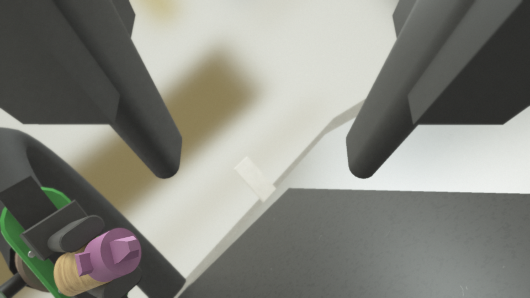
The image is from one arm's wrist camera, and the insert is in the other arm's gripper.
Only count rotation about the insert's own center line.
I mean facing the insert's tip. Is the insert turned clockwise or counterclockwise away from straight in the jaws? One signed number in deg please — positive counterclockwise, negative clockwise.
-26
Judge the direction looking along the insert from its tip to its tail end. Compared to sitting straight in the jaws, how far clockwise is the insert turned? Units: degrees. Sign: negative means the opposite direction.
26
